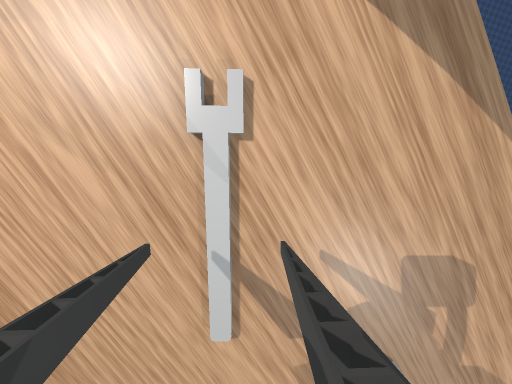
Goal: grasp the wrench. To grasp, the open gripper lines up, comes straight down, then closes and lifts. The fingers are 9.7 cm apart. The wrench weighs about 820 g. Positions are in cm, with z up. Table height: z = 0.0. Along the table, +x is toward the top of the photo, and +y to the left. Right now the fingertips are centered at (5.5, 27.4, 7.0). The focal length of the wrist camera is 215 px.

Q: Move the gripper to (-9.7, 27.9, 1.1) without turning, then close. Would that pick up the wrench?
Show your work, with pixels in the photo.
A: Open fingertips: (182, 348) and (266, 345)
Their height above the table: 1.1 cm
Way in: clear.
Between the pads: nothing. They close 0.6 cm to the side of it.
Answer: No.

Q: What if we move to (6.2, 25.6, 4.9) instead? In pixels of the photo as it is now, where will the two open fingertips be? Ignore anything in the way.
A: (183, 229) and (298, 227)

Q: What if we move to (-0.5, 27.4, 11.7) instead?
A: (123, 380) and (289, 374)
